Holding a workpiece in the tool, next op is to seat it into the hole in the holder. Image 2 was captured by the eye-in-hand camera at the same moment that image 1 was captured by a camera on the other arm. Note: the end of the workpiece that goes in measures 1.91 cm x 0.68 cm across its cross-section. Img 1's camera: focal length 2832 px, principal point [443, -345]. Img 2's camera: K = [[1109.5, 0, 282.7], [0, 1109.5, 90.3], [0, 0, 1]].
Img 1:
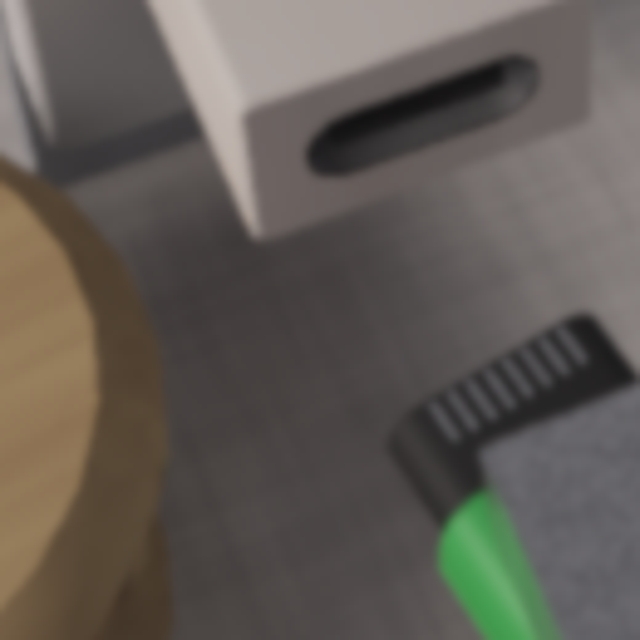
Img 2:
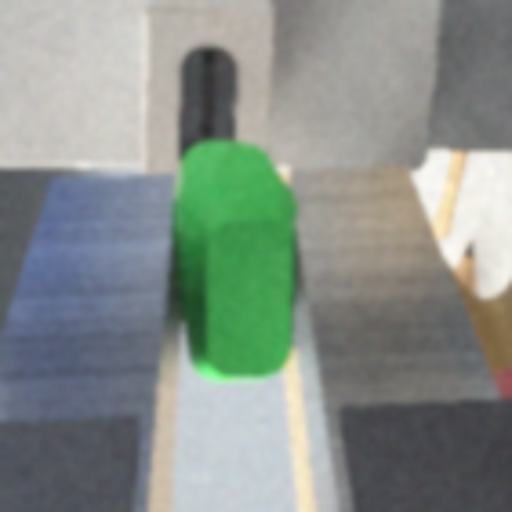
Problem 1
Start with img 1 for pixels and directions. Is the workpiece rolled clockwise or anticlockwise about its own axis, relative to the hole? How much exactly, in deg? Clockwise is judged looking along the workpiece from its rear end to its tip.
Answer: Clockwise, 0.2 deg
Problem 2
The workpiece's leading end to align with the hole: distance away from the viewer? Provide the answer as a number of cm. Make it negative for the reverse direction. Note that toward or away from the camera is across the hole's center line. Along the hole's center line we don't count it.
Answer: -0.05
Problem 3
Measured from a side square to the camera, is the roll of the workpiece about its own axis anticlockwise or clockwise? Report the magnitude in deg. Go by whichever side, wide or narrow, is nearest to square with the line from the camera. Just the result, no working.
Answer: Clockwise, 16.6 deg
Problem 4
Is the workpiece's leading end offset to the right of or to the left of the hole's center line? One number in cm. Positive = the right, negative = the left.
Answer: -0.46
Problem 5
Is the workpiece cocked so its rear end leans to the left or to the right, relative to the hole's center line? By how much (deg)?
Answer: Right, 8.8 deg
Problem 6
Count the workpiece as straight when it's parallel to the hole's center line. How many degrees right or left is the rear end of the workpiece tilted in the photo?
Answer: 8.8° right.
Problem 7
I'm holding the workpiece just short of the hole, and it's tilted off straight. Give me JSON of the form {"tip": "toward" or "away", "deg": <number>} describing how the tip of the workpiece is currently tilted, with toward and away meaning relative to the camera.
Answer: {"tip": "toward", "deg": 7.1}
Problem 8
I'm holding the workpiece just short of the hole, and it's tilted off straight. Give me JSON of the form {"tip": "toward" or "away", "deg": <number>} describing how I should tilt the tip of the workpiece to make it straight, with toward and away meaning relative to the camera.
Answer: {"tip": "away", "deg": 7.1}
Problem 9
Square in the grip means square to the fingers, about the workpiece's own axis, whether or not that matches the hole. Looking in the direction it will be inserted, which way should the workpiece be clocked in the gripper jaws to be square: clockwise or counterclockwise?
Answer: Counterclockwise
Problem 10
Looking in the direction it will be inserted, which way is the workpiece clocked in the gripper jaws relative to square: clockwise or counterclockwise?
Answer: Clockwise
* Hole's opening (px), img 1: [423, 116]
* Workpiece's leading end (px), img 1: [491, 381]
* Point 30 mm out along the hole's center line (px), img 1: [576, 414]
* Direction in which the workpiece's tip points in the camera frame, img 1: [-0.54, -0.63, 0.55]
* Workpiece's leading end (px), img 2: [217, 210]
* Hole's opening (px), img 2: [207, 113]
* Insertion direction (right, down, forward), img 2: [-0.06, -0.32, 0.94]
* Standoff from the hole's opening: 2.39 cm
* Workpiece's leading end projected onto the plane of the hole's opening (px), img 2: [217, 141]
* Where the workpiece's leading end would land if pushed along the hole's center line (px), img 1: [375, 145]
